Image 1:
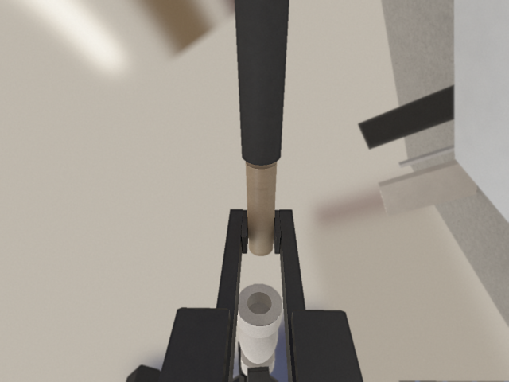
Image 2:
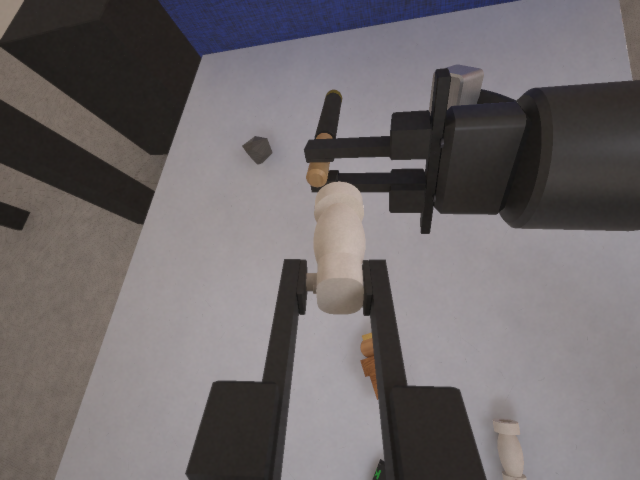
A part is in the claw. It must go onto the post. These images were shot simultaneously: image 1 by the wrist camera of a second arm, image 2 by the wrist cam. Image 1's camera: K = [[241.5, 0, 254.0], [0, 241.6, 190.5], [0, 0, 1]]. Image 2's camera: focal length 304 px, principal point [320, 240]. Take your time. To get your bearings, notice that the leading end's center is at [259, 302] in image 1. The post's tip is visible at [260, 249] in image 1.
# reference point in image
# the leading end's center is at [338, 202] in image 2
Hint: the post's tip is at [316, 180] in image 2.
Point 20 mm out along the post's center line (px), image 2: [311, 199]
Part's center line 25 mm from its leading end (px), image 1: [258, 329]
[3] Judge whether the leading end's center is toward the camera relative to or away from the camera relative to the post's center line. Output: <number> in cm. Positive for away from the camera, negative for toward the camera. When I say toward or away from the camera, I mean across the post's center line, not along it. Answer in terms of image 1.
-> -1.5
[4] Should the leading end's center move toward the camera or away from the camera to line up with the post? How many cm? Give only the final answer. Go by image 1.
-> Away, 1.5 cm
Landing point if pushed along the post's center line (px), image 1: [259, 273]
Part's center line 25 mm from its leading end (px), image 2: [339, 233]
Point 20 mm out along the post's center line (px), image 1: [260, 273]
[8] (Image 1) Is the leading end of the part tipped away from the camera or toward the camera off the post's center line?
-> Away
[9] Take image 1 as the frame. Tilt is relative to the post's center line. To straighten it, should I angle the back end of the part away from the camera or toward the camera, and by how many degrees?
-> Away from the camera, 4.0 degrees
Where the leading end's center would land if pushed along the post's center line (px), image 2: [341, 177]
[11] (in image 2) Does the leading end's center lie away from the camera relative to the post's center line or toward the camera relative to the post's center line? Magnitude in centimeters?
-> Toward, 0.4 cm
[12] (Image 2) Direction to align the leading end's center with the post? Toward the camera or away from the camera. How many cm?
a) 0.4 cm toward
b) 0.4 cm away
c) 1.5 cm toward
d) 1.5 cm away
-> b
